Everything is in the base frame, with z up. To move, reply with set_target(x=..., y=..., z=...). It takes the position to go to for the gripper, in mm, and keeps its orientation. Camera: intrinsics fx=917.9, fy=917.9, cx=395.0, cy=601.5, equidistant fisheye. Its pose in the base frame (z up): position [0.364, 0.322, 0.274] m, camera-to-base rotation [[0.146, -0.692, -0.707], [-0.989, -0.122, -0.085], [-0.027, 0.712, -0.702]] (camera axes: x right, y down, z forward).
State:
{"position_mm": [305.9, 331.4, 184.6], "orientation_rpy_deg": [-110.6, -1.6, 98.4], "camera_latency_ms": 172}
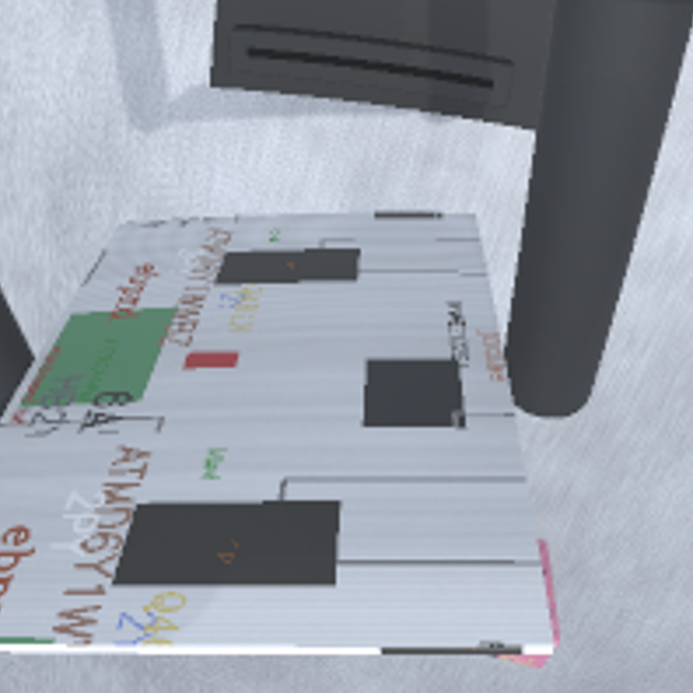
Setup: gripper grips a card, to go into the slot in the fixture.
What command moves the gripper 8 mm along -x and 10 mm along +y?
set_target(x=297.9, y=341.4, z=184.6)
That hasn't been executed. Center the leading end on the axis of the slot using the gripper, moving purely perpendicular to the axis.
set_target(x=313.7, y=325.1, z=184.6)
